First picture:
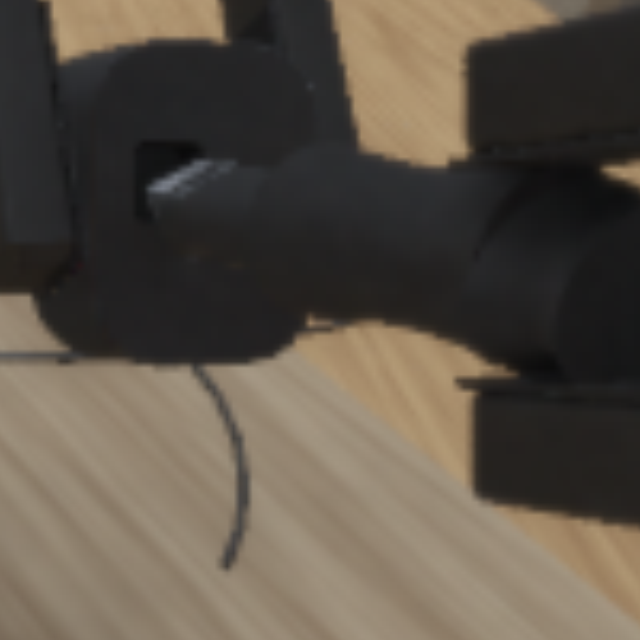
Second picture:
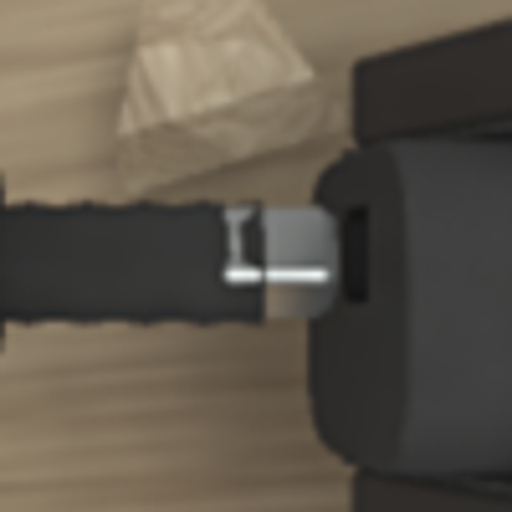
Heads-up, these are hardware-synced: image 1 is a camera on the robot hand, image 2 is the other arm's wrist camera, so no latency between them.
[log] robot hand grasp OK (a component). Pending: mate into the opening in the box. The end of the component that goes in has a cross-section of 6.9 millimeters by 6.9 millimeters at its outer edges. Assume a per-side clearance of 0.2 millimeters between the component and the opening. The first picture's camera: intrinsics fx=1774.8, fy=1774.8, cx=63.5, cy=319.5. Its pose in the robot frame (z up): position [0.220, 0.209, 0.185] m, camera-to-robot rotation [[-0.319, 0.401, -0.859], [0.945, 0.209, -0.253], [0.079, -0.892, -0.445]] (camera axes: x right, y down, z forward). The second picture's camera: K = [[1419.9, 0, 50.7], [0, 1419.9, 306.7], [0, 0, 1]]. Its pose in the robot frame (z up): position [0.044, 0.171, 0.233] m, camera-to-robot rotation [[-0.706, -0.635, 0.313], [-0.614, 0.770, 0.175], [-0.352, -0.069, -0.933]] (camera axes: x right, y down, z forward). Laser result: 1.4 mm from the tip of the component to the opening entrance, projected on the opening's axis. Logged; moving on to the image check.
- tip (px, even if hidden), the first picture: [182, 205]
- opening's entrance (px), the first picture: [170, 182]
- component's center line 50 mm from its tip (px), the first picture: [498, 261]
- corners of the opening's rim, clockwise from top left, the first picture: [135, 143], [204, 144], [204, 220], [135, 220]
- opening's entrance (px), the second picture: [356, 254]
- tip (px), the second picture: [331, 263]
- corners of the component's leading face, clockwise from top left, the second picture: [334, 214], [339, 277], [329, 311], [324, 250]
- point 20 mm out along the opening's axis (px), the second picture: [101, 254]
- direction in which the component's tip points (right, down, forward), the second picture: [1.00, 0.00, -0.04]
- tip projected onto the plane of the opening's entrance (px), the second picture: [349, 263]
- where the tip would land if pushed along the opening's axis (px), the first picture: [176, 205]
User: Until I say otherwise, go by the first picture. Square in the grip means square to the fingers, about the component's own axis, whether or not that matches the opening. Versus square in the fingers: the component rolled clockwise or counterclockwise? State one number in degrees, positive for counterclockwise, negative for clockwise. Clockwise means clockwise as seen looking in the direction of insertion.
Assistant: +28
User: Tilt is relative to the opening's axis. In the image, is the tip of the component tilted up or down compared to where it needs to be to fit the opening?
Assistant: up
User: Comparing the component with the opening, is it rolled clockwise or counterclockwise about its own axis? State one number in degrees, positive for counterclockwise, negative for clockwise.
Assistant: +28
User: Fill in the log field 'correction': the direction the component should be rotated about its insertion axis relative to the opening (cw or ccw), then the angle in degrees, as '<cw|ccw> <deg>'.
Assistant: cw 28
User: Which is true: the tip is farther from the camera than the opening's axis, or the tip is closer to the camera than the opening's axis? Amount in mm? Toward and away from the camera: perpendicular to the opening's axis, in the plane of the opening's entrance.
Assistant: farther, 0.6 mm
